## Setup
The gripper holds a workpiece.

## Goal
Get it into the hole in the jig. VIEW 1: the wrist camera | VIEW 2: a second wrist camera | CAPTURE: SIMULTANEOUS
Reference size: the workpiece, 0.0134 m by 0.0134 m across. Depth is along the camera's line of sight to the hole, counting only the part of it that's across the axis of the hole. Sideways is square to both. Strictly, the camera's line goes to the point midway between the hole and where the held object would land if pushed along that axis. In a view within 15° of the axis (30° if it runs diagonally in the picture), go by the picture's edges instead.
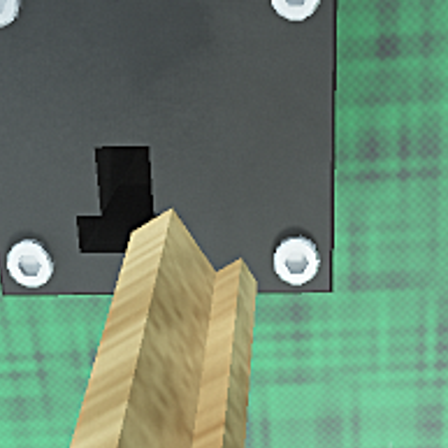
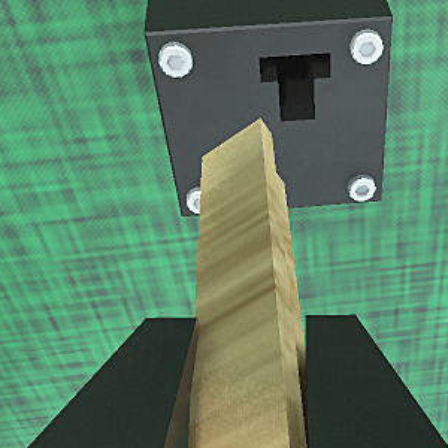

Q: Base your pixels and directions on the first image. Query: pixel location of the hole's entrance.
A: (126, 201)
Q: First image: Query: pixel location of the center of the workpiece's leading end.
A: (182, 264)
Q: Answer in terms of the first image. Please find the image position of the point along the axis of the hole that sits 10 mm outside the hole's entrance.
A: (116, 220)
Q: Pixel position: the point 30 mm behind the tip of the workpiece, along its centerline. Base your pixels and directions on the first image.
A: (158, 390)
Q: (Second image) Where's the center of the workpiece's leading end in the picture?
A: (251, 165)
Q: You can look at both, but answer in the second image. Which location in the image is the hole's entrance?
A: (296, 89)
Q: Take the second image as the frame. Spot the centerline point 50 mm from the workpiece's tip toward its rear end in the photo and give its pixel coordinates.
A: (261, 331)
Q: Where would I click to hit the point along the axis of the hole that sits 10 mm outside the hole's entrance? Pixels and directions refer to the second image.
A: (300, 113)
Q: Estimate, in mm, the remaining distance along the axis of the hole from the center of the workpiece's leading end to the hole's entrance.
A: 28 mm
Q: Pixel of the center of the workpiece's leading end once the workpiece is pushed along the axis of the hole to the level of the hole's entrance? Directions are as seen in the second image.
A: (246, 89)
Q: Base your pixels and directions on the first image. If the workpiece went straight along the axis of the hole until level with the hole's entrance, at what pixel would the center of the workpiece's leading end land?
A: (201, 204)
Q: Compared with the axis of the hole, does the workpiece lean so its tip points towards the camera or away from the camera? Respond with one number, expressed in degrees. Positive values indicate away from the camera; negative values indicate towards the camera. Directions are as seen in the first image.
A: -6
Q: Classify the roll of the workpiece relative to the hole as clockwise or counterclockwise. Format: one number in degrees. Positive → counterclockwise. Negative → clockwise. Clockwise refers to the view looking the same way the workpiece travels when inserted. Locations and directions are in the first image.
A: 30
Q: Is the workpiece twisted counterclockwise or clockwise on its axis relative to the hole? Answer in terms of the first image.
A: counterclockwise
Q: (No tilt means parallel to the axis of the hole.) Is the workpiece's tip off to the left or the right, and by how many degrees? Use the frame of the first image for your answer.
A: The left, 4°
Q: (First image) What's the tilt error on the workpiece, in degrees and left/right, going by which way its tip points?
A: 4° left
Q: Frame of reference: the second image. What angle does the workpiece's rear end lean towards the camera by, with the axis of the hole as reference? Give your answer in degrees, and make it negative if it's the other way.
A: 7
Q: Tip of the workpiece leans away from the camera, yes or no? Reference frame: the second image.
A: Yes
